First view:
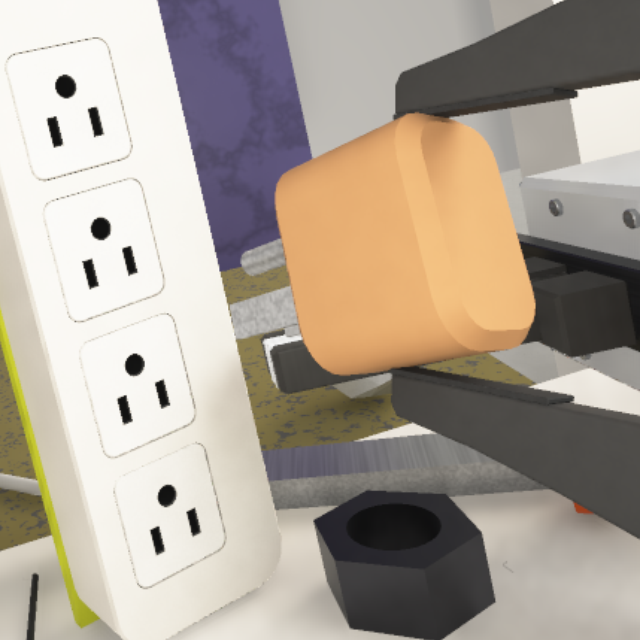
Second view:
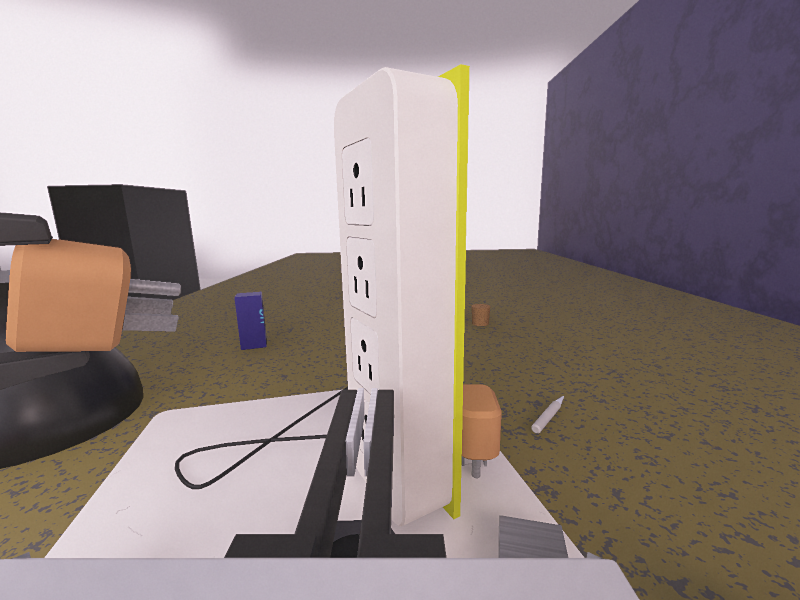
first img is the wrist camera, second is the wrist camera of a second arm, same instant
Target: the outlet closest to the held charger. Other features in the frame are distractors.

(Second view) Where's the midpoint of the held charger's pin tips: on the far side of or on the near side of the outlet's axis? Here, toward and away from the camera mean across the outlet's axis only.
far side
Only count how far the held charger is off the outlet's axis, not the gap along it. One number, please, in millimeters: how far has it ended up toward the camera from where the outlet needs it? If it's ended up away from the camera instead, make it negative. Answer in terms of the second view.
-10.3 mm
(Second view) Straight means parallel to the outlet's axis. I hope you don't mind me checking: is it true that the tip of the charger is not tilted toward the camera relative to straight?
Yes
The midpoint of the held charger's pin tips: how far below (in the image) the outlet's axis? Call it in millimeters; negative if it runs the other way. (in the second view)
2.9
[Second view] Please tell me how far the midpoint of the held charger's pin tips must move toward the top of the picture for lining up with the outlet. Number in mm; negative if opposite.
2.9
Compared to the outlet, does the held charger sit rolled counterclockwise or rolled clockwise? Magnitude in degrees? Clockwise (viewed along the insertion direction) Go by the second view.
clockwise, 16 degrees
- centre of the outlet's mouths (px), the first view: (106,249)
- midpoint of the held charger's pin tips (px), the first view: (254,294)
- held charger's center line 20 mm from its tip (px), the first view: (339,267)
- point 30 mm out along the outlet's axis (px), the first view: (165,251)
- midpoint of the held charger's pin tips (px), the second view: (176,303)
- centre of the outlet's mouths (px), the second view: (360,275)
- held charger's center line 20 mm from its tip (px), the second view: (112,299)
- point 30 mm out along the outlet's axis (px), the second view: (294,282)
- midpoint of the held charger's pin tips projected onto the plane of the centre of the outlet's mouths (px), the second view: (353,283)
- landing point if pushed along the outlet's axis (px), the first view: (80,276)
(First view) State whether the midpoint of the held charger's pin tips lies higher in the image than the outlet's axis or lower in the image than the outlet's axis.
lower
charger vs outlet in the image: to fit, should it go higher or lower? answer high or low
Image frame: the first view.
high
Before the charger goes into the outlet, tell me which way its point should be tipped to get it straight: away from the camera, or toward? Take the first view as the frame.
Away
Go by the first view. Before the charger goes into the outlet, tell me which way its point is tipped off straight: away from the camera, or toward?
Toward
